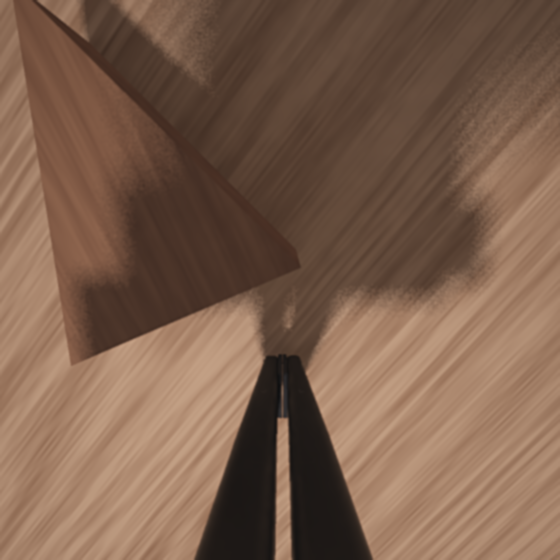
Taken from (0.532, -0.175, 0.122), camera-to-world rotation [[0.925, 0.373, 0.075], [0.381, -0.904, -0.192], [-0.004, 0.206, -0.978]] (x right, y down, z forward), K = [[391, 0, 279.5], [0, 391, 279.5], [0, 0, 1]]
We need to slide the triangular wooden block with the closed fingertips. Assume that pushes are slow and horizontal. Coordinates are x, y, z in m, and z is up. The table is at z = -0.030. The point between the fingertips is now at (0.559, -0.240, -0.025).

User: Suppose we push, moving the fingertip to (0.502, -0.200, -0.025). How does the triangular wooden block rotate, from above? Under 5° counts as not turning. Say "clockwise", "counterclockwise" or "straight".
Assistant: straight

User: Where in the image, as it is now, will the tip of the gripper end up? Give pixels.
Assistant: (182, 229)

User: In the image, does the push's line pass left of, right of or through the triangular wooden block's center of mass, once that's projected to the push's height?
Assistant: Through it
